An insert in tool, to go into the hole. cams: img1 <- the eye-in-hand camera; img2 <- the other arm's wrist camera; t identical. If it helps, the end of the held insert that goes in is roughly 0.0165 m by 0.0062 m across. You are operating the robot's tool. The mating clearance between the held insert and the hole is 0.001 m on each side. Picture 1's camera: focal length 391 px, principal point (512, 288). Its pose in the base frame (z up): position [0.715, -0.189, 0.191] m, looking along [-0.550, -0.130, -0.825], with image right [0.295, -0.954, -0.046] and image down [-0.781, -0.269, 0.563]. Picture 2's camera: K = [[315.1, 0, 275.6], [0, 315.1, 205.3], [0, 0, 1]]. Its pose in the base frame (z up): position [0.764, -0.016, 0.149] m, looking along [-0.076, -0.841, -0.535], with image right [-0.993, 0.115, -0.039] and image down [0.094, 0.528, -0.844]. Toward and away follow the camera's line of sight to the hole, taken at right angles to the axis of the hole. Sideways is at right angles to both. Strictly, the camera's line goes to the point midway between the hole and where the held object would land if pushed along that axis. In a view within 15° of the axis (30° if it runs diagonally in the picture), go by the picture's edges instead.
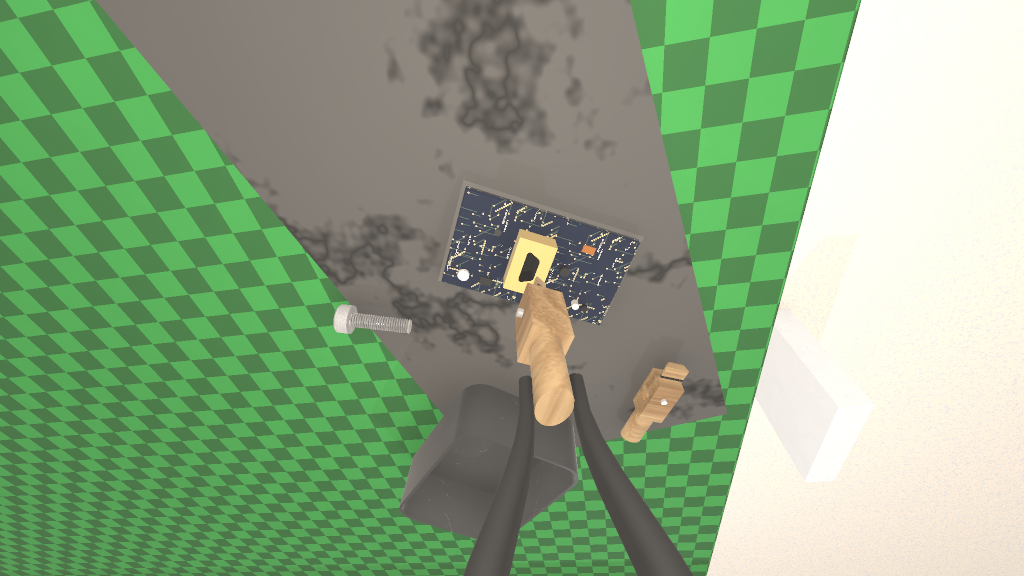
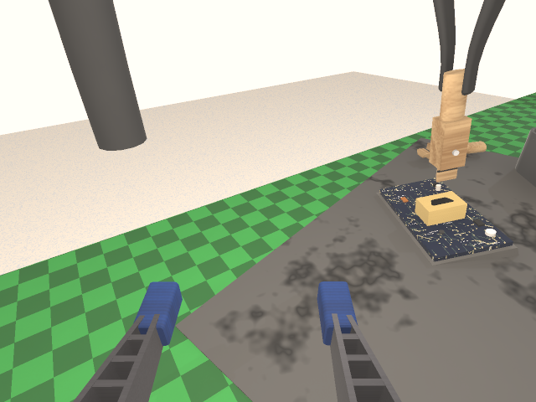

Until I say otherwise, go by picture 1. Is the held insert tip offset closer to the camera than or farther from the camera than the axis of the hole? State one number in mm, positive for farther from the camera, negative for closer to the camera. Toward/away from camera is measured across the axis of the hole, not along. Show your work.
Picture 1: leading end at (536, 290), hole at (529, 268)
Picture 2: leading end at (444, 178), hole at (440, 201)
Let g be the gap along the axis, d the offset away from picture 1's camera, and s the offset to the right in picture 1
s ≈ 2.5 mm
In picture 1 it looks 11.7 mm out along the axis: 0.41 g + 0.91 d - 0.01 s = 11.7
In picture 2 it looks 18.3 mm out along the axis: 0.84 g + 0.46 d + 0.3 s = 18.3
Solving: g = 18.4 mm, d = 4.6 mm
Answer: 4.6
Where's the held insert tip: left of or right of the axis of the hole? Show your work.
Leading end at (536, 290), hole at (529, 268)
Gap along the axis ≈ 18.5 mm
Pushed straight in, it lands at (534, 275)
Its miss has a component of 4.5 px right
Scale that way ≈ 1.8 px/mm
Offset = 4.5 / 1.8 = 2.5 mm
Answer: right
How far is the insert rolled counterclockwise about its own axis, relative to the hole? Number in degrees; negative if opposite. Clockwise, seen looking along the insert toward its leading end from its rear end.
-1
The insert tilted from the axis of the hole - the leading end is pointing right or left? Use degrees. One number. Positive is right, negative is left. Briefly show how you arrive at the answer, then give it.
Leading end at (536, 290)
50 mm back along its center line: (545, 349)
If it were straight, that would be at (542, 348)
The difference has a component of 2.9 px right
At about 2.49 px/mm, that's 2.9 / 2.49 = 1.2 mm
Its rear end leans asin(1.2 / 50) = 1° that way, so its leading end points left
Answer: -1
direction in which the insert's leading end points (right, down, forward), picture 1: [-0.02, -0.46, 0.89]
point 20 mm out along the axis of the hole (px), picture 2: (443, 180)
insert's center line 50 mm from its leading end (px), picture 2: (451, 118)
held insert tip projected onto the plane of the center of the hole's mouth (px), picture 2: (441, 197)
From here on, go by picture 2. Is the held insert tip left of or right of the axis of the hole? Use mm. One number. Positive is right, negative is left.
0.3
